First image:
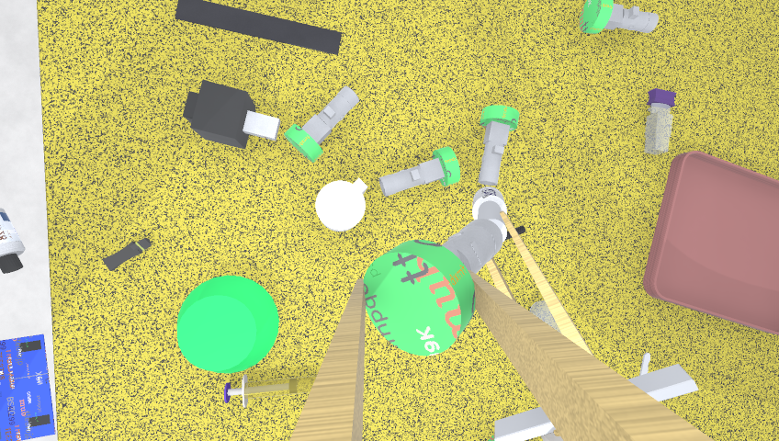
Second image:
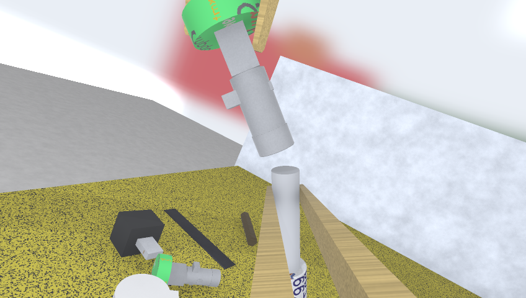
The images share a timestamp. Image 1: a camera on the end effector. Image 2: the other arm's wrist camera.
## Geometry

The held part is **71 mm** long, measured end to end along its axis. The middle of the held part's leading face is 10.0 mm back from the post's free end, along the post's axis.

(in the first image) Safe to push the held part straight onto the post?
No. Swing the held part's rear end 19° right and 5° toward the top of the picture, pivoting on its leading end. Shift the held part 0.0042 m right. Then guide it straight on.

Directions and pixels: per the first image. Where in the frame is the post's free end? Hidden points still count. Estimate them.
[492, 232]

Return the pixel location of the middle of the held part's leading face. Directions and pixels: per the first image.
[483, 237]

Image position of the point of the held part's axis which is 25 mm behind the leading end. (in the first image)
[463, 255]

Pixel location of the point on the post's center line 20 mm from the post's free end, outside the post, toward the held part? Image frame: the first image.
[493, 243]

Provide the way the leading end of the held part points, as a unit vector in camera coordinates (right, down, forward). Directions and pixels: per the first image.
[0.53, -0.29, 0.80]

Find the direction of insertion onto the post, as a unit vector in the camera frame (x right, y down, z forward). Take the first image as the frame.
[0.22, -0.23, 0.95]

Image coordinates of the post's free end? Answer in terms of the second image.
[285, 169]

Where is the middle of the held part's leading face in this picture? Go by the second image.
[276, 149]

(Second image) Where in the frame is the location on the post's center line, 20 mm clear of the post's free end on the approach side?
[284, 130]

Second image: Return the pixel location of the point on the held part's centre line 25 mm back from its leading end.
[258, 101]

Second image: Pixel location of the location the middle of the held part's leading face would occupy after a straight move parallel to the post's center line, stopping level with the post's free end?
[277, 168]

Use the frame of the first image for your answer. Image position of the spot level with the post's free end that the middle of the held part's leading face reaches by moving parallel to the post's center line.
[483, 232]
